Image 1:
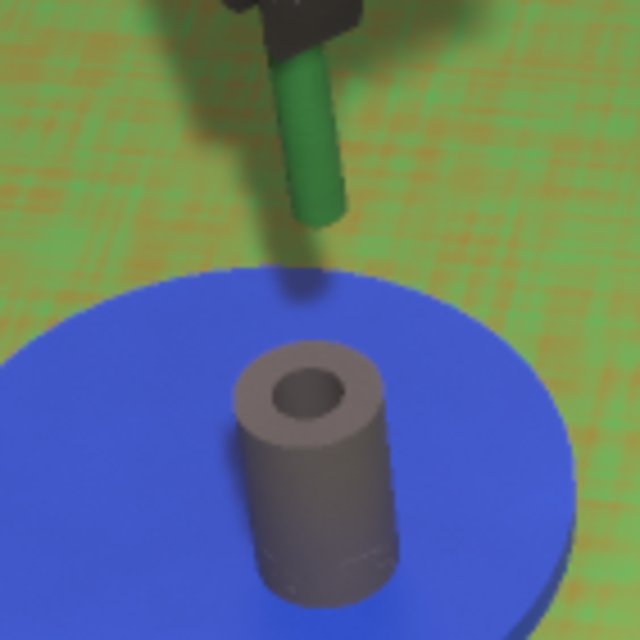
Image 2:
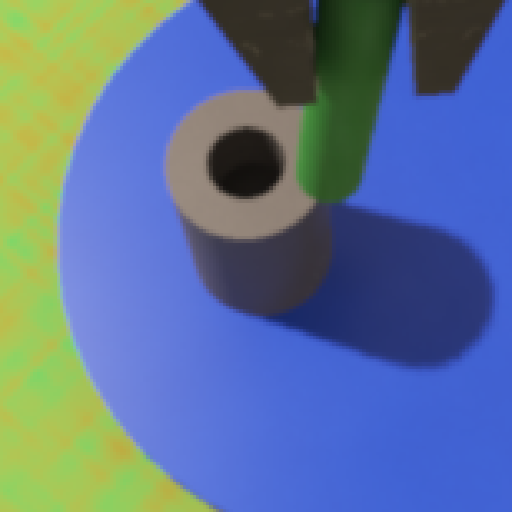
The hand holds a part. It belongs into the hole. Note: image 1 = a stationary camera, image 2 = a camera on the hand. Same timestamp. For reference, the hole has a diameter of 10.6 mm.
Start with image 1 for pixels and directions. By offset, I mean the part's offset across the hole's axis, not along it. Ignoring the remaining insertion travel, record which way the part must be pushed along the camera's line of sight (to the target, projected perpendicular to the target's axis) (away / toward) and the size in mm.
Toward, 15 mm
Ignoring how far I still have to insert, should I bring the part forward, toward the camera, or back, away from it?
I should bring it forward.
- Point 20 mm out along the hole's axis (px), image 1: (295, 291)
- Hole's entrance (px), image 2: (246, 162)
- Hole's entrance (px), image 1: (307, 393)
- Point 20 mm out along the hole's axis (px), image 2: (233, 97)
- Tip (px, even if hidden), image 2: (329, 174)
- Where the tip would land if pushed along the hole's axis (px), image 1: (332, 319)
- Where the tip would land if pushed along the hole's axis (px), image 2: (332, 234)
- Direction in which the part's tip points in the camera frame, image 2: [-0.07, 0.38, 0.92]
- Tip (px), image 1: (320, 214)
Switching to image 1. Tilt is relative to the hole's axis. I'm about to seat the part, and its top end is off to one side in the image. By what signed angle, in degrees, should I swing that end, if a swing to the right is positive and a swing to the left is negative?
2°
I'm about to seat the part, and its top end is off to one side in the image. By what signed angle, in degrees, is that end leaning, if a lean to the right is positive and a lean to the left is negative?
-2°
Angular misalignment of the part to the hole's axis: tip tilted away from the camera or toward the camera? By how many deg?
5° toward
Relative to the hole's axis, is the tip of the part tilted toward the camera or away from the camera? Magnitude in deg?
5° toward
